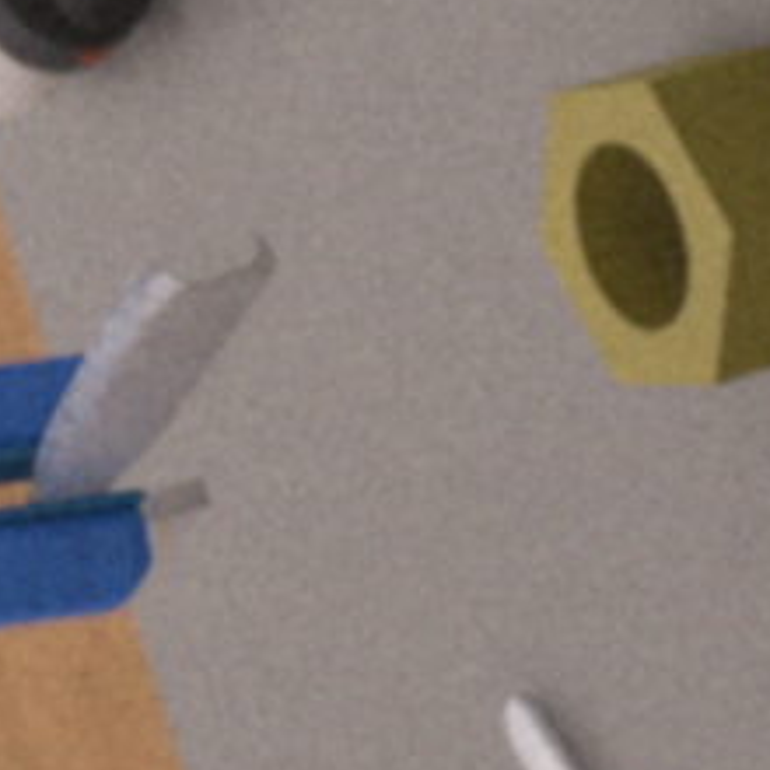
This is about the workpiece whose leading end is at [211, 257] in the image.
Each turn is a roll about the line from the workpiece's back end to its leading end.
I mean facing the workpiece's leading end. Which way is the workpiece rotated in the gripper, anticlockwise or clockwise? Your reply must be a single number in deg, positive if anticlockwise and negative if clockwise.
9.8

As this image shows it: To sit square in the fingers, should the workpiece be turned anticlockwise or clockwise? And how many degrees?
9.8 degrees clockwise

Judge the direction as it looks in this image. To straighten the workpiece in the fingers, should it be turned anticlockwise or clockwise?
clockwise
